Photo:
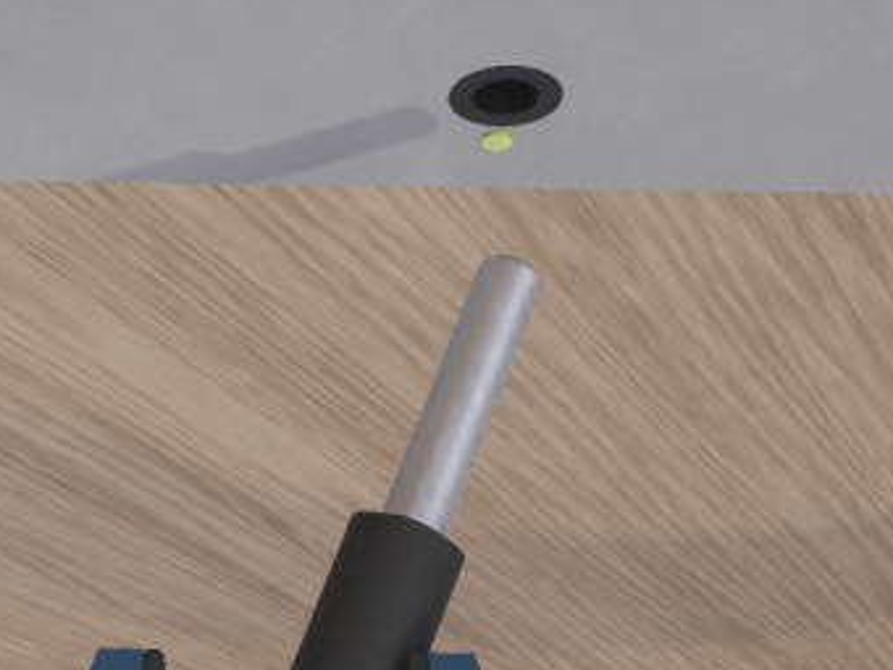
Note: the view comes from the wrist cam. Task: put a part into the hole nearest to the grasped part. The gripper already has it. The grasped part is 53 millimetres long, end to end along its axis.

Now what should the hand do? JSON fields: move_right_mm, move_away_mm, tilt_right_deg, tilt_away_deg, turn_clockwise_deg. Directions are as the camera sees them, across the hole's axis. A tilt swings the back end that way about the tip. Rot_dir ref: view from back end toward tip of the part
{"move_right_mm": -0.3, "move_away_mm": 2.2, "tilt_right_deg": 21, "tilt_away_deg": 0, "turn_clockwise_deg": 0}
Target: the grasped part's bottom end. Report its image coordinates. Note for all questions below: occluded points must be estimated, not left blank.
(514, 267)
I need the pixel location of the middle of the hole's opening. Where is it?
(505, 96)
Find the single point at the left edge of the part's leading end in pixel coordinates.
(492, 260)
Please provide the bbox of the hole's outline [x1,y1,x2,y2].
[471, 78, 539, 114]
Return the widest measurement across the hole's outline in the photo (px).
68
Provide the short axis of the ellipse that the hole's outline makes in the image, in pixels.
36
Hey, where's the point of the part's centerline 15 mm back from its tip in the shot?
(426, 492)
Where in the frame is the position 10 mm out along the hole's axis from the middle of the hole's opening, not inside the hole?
(507, 243)
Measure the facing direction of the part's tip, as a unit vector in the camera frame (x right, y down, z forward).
[0.36, -0.91, 0.19]
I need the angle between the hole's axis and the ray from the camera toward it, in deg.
59
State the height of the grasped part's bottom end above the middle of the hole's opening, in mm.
13
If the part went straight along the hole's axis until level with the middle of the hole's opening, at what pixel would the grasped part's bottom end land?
(511, 77)
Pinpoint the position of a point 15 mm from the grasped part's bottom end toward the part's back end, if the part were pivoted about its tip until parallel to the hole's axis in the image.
(518, 505)
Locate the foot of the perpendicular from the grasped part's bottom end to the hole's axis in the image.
(508, 283)
